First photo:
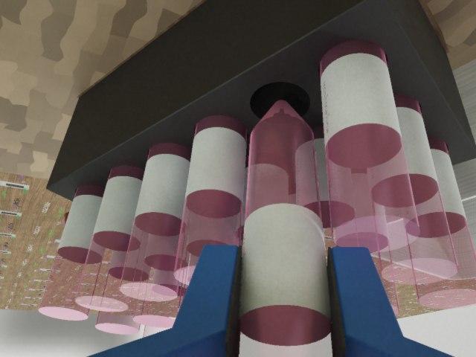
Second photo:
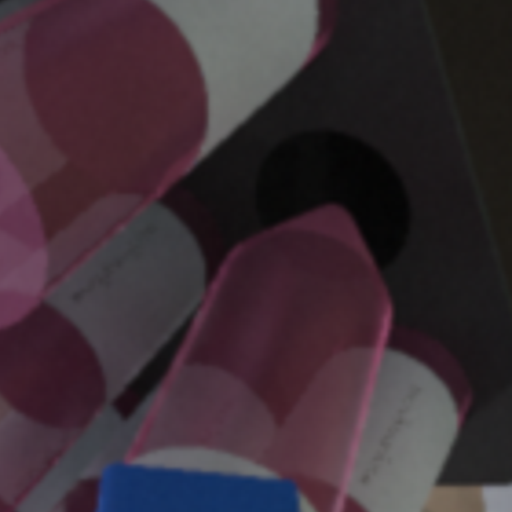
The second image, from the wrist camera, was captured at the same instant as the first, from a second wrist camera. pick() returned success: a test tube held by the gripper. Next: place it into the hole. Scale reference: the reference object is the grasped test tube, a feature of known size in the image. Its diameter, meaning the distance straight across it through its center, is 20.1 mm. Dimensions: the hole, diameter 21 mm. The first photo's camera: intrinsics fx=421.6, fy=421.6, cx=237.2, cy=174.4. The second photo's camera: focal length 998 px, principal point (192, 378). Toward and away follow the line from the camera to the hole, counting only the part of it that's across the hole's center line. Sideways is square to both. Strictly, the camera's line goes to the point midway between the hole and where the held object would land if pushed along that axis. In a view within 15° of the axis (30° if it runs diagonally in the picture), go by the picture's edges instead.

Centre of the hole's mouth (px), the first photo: (279, 104)
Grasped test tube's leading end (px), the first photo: (281, 105)
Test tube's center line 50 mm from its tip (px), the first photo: (283, 221)
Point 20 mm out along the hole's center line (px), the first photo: (279, 149)
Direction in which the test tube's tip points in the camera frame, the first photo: [0.06, -0.72, 0.69]
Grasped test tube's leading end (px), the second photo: (332, 222)
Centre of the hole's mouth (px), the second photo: (330, 208)
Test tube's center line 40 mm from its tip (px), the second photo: (252, 436)
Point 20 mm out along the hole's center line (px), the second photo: (266, 286)
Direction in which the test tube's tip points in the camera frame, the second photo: [0.29, -0.63, 0.72]
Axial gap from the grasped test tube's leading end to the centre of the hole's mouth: 2.0 mm
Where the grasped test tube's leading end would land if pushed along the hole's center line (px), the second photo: (338, 215)
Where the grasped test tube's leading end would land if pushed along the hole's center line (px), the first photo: (281, 101)
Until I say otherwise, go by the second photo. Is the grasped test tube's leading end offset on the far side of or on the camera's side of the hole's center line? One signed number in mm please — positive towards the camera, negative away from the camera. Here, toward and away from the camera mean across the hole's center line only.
-0.1
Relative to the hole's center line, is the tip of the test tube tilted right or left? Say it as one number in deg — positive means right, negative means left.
-10
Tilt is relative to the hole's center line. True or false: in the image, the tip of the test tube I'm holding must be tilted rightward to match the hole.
True
